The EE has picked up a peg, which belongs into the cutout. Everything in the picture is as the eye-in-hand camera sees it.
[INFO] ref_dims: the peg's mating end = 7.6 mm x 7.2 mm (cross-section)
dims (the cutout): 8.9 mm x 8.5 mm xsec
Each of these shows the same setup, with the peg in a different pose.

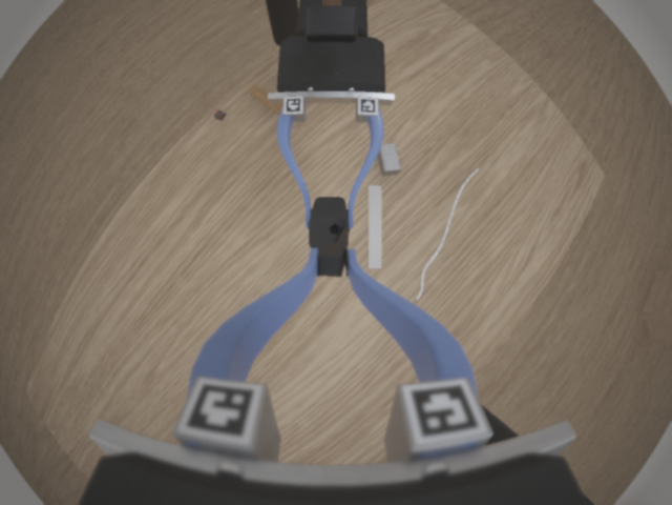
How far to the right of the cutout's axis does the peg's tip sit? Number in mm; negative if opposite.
+8

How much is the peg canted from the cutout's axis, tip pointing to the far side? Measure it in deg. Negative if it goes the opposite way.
+8
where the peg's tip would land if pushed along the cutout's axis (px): [345, 229]
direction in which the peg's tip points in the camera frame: [0.11, -0.27, 0.96]

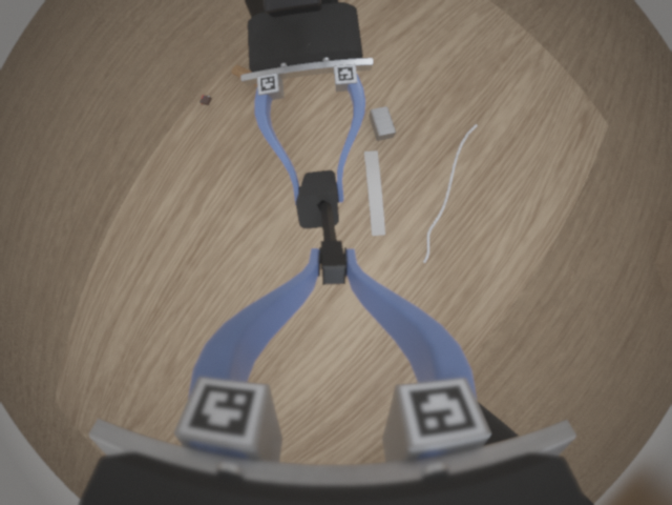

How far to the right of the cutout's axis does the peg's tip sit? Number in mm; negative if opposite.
+2

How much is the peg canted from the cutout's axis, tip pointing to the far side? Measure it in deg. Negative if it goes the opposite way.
-2
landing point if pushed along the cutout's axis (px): [326, 205]
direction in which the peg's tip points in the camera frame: [-0.09, -0.54, 0.84]

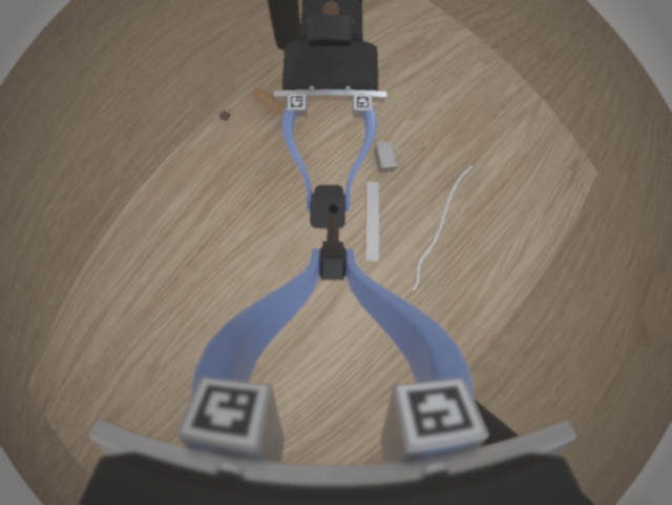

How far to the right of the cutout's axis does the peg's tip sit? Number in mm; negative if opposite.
0

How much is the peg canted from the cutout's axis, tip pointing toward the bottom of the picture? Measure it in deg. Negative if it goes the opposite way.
0
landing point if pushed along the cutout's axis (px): [333, 209]
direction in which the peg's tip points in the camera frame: [-0.02, -0.39, 0.92]

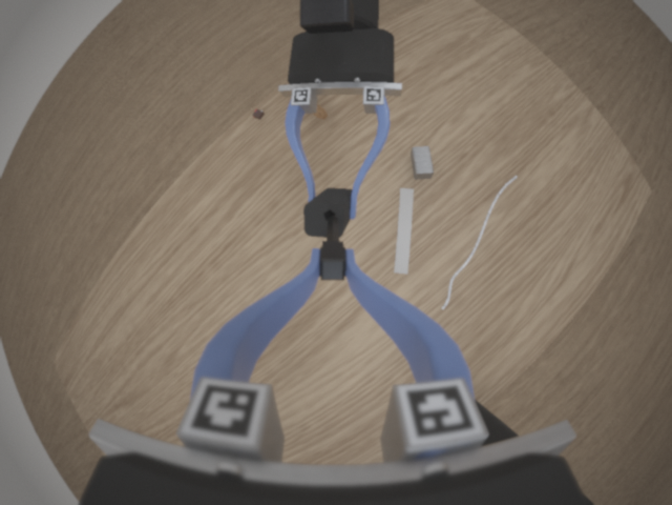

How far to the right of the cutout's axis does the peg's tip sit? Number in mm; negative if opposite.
+3

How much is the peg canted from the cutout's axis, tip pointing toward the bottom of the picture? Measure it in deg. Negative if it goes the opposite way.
-1
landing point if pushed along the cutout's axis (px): [333, 219]
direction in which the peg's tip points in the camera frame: [-0.02, -0.39, 0.92]

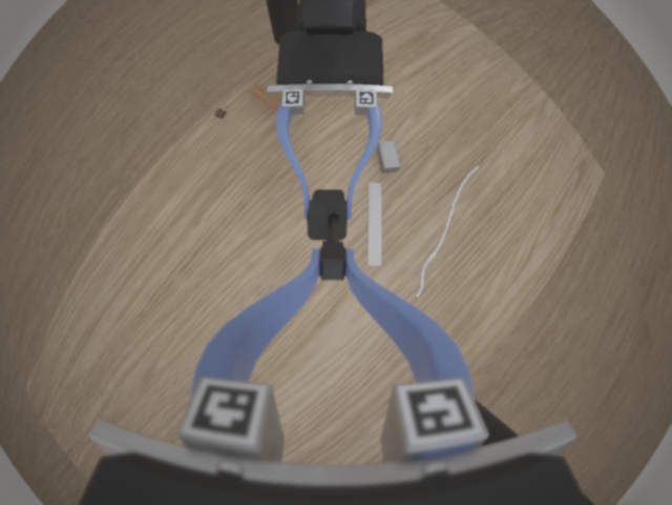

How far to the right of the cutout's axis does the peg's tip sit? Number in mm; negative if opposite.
0

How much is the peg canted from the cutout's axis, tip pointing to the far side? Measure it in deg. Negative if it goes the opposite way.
0
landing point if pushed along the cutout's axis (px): [333, 218]
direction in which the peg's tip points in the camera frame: [-0.02, -0.39, 0.92]
